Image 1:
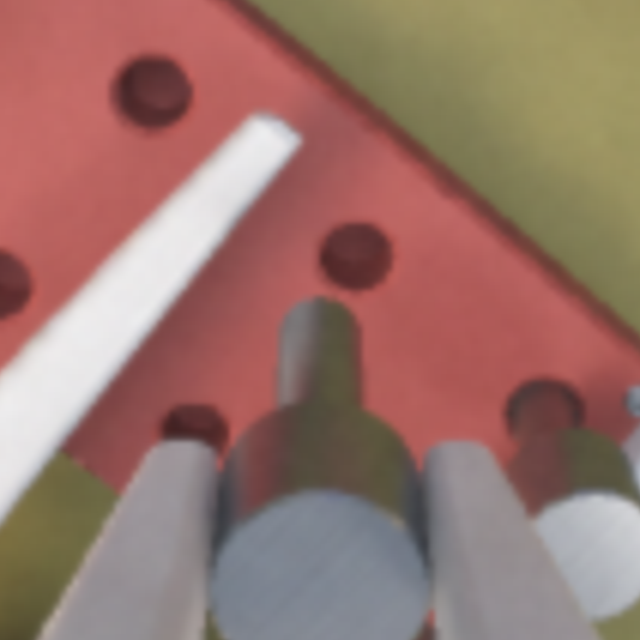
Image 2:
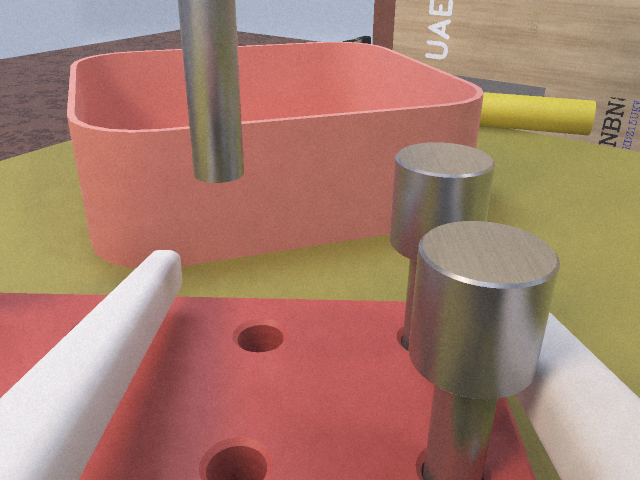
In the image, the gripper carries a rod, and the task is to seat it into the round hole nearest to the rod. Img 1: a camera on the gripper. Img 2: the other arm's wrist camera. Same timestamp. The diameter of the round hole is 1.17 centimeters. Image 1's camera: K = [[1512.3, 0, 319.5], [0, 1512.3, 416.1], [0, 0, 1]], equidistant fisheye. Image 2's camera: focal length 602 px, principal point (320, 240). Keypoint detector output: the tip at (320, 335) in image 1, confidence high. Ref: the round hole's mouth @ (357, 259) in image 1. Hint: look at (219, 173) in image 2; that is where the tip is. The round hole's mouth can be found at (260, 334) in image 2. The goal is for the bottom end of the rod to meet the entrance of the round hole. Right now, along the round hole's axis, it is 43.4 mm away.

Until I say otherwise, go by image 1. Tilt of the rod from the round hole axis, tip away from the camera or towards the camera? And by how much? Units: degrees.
0 degrees
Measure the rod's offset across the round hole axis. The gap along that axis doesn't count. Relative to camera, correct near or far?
Far
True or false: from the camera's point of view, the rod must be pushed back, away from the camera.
True
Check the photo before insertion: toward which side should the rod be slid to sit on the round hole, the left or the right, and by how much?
The right, 5.8 mm
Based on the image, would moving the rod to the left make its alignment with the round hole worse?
Yes
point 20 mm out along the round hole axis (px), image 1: (360, 304)
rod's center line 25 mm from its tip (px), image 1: (320, 416)
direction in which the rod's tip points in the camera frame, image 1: [0.00, -0.42, 0.91]
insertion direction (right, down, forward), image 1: [0.00, -0.42, 0.91]
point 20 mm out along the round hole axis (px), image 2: (257, 266)
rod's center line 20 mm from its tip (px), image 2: (212, 81)
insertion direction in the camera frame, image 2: [-0.01, 0.89, 0.46]
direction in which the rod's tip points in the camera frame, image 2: [-0.01, 0.89, 0.46]
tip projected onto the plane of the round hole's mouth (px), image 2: (230, 335)
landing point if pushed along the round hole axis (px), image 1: (320, 232)
